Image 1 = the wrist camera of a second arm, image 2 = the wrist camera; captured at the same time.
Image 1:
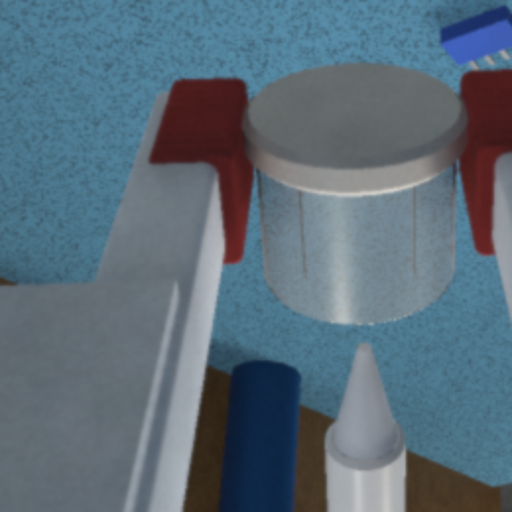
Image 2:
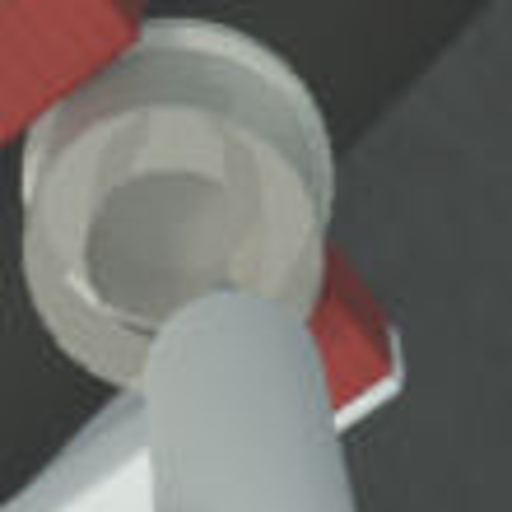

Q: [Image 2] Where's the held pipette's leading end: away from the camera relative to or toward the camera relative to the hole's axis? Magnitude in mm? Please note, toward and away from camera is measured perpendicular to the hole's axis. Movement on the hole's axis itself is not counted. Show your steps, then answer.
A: Image 2: leading end at (222, 289), hole at (174, 257)
Image 1: leading end at (364, 347), hole at (359, 267)
Let g be the gap along the axis, d the offset away from image 2's camera, and s the offset to the right in image 2
s ≈ 4.4 mm
In image 2 it looks 2.4 mm out along the axis: 0.32 g + 0.95 d - 0.03 s = 2.4
In image 1 it looks 12.7 mm out along the axis: 0.82 g + 0.36 d - 0.44 s = 12.7
Solving: g = 19.6 mm, d = -3.9 mm
=> Toward, 3.9 mm

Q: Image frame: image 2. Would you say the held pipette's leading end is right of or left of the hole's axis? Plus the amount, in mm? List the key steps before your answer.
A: Leading end at (222, 289), hole at (174, 257)
Gap along the axis ≈ 19.6 mm
Pushed straight in, it lands at (223, 216)
Its miss has a component of 47.6 px right
Scale that way ≈ 10.89 px/mm
Offset = 47.6 / 10.89 = 4.4 mm
=> Right, 4.4 mm
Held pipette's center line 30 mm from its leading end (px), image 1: (365, 476)
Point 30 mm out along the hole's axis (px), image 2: (167, 377)
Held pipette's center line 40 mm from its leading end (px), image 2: (247, 470)
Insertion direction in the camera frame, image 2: [-0.05, -0.52, 0.85]
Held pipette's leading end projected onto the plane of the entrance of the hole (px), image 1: (361, 245)
